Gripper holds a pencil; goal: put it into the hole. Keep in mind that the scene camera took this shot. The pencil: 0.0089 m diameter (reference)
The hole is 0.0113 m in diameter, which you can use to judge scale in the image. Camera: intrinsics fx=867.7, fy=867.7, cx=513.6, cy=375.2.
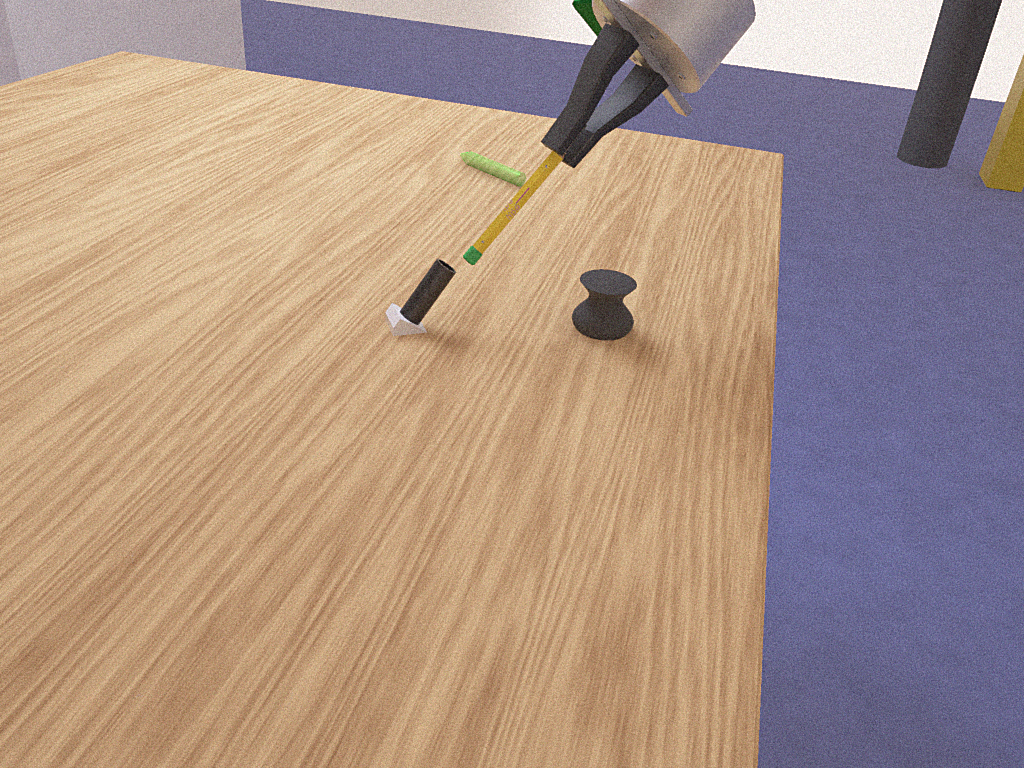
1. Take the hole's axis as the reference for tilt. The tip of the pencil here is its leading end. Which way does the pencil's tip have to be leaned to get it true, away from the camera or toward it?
Away
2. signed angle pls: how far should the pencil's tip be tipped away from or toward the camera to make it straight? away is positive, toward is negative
+3°
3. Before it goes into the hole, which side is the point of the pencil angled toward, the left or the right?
It's angled toward the left.
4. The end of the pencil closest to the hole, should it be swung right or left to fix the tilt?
It should be swung right.
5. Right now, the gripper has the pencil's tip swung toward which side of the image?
Left
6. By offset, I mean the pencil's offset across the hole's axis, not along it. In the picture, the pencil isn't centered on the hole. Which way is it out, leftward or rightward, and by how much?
Rightward, 9 mm
